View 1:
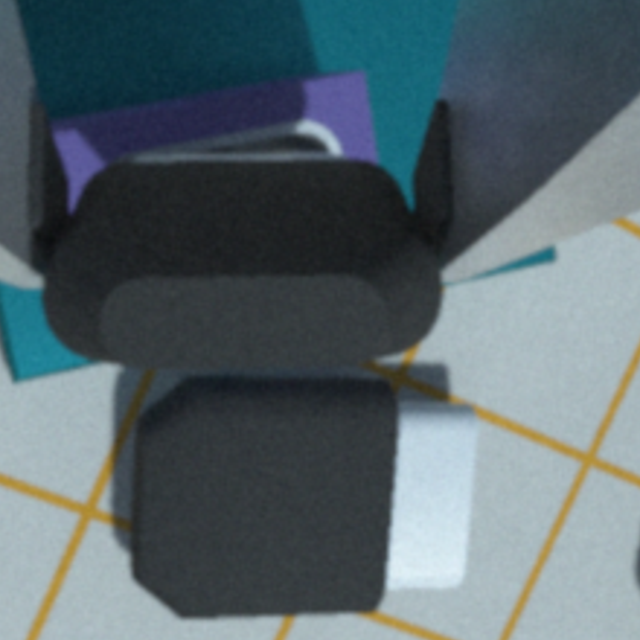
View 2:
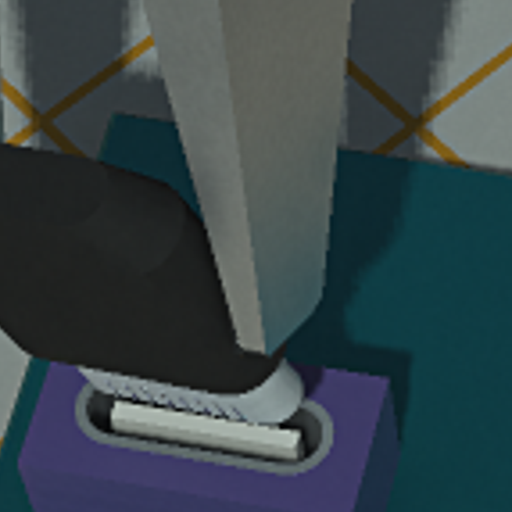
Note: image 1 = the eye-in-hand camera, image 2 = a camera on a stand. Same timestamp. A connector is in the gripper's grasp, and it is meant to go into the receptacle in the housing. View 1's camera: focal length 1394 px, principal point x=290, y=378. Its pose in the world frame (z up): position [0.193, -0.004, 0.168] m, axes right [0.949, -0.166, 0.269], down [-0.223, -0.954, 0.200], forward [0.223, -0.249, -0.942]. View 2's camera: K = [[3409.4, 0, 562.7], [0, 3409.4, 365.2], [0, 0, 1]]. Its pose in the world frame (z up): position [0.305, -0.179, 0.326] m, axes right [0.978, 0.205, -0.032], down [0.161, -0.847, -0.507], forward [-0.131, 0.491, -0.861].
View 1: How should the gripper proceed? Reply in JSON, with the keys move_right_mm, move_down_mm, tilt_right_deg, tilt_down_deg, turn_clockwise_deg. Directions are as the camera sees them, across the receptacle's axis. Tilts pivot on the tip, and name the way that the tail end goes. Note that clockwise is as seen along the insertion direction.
{"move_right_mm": -0.2, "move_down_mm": 0.0, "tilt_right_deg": 13, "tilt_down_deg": -9, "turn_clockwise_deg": -8}
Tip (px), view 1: x=241, y=185
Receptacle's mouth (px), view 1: x=221, y=180
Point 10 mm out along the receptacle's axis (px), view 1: x=244, y=186
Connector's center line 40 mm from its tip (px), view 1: x=243, y=310
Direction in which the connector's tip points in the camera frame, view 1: [-0.04, -0.36, 0.93]
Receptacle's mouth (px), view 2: x=204, y=420
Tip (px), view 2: x=195, y=381
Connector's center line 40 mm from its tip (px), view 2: x=22, y=194
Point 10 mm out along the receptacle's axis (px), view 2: x=191, y=371
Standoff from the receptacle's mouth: 8.2 mm
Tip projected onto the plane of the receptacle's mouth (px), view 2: x=205, y=421
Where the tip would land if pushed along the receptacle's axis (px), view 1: x=223, y=180

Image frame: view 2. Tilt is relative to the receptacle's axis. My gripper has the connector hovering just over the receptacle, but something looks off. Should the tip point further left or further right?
Further left.

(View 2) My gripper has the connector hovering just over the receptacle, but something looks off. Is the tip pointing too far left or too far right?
Too far right.
